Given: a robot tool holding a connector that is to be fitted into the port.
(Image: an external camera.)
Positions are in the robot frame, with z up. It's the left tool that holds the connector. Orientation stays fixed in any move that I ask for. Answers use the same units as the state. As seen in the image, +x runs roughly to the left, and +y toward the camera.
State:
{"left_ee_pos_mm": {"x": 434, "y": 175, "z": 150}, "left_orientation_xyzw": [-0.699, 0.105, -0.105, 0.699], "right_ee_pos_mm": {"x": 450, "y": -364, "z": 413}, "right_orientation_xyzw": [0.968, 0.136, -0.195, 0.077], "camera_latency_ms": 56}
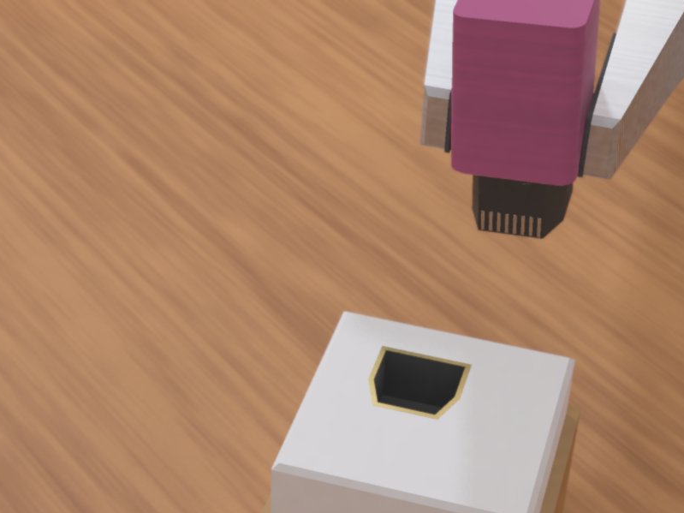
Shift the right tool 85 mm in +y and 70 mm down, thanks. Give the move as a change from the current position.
{"x": 0, "y": 85, "z": -70}
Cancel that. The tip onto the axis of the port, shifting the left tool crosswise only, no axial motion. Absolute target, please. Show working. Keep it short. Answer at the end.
Now at {"x": 434, "y": 175, "z": 150}
Move by {"x": 13, "y": -9, "z": 0}
x: 434 + 13 = 447
y: 175 - 9 = 166
z: 150 + 0 = 150
Answer: {"x": 447, "y": 166, "z": 150}
